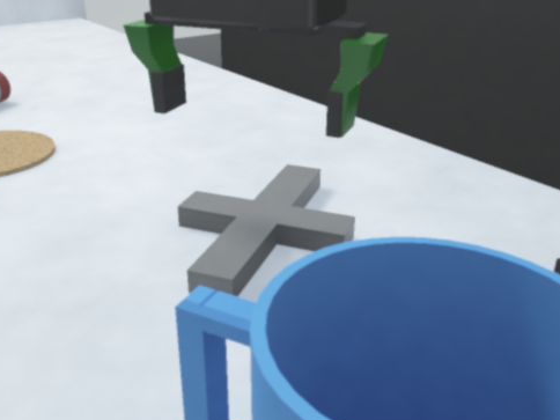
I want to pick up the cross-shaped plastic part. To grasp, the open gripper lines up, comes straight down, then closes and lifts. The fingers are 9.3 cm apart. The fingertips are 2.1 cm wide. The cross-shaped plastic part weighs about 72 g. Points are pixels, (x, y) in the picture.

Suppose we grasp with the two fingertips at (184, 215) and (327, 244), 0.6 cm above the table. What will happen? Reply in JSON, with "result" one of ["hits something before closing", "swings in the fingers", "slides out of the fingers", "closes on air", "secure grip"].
{"result": "hits something before closing"}
